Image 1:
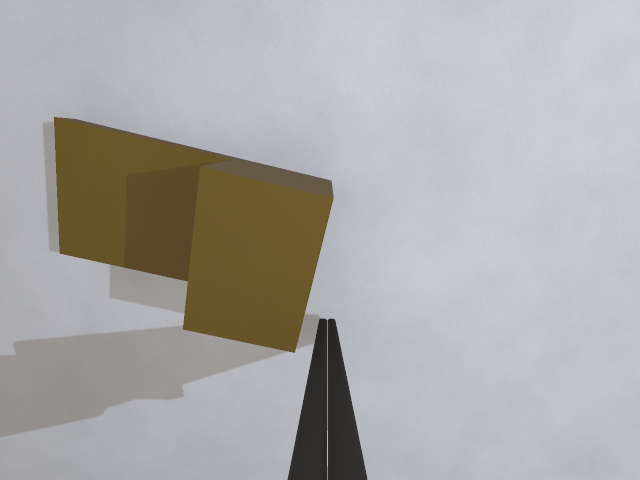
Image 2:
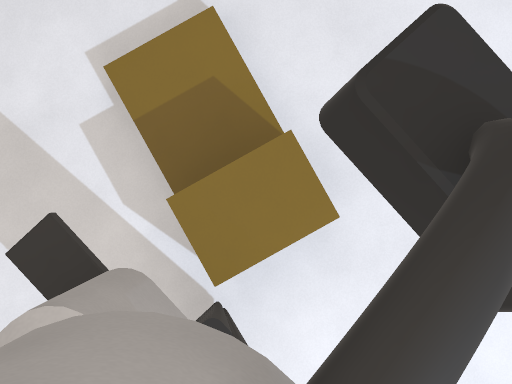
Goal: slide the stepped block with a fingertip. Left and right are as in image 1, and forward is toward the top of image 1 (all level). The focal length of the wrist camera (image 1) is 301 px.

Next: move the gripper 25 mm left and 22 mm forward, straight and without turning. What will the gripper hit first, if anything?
The stepped block
